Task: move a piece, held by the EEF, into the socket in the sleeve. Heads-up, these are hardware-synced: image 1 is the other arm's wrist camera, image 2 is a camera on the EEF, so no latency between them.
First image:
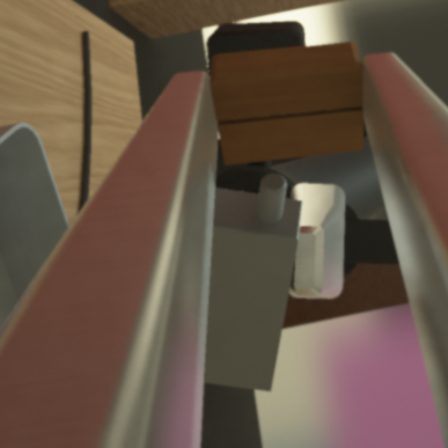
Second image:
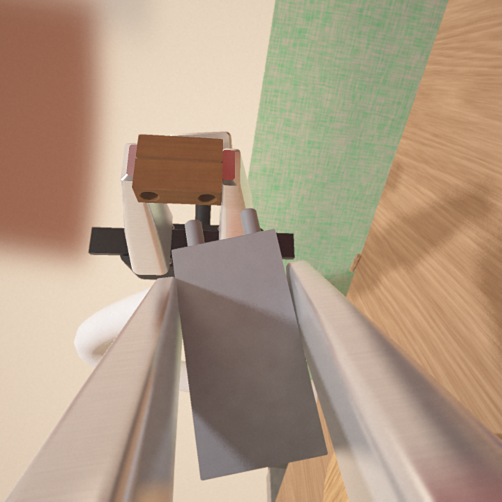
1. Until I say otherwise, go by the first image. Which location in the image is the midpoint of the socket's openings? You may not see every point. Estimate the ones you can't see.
(293, 142)
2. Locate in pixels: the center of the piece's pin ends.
(230, 175)
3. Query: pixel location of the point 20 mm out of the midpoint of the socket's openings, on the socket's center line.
(298, 201)
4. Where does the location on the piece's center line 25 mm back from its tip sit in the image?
(224, 245)
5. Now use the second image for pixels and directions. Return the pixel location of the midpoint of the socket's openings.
(178, 197)
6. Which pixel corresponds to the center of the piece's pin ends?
(220, 216)
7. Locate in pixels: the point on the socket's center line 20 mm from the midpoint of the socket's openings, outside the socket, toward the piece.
(175, 249)
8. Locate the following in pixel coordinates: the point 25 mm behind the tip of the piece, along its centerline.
(232, 281)
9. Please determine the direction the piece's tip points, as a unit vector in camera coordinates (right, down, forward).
[-0.19, -0.93, 0.32]
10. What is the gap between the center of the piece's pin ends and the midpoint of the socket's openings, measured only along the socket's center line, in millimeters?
6.0
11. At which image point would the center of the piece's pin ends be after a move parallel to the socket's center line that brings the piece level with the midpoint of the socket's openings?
(220, 202)
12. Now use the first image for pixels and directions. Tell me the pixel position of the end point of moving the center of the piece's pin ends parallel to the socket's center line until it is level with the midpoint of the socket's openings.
(226, 156)
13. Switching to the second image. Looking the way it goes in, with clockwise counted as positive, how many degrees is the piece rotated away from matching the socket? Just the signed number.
-10
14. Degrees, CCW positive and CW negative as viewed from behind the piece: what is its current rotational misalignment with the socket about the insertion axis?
10°
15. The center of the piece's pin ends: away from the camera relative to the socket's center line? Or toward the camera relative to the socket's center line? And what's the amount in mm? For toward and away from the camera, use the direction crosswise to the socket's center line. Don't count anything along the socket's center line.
1.4 mm away
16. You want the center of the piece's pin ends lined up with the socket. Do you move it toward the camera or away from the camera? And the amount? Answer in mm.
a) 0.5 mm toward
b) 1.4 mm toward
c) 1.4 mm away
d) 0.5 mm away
b
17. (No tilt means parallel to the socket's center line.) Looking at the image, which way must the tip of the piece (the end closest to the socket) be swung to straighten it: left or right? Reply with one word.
right
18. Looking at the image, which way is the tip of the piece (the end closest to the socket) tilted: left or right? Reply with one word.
left
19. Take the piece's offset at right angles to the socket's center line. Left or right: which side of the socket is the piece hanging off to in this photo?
right
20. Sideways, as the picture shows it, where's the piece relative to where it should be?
Too far right
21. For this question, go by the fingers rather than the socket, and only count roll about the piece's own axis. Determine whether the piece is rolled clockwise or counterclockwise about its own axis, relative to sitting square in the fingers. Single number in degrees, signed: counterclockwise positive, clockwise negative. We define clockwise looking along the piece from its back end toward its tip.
5
